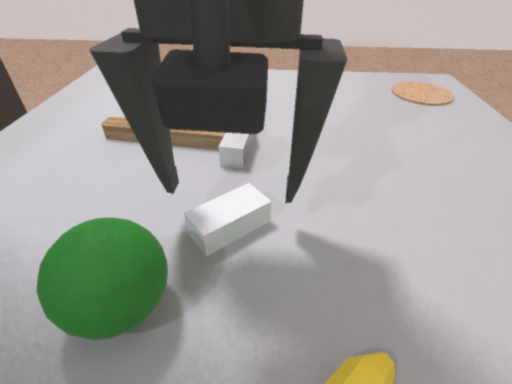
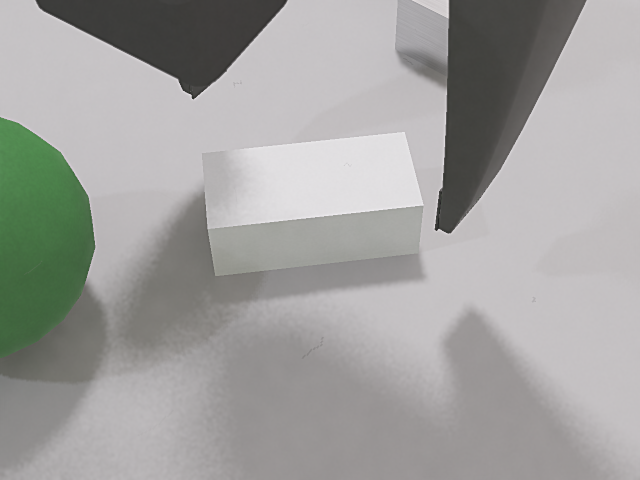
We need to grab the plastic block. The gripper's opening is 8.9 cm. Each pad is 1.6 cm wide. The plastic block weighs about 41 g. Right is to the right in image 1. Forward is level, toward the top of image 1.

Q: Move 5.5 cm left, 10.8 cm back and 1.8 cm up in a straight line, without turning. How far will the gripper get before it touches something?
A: About 4.9 cm
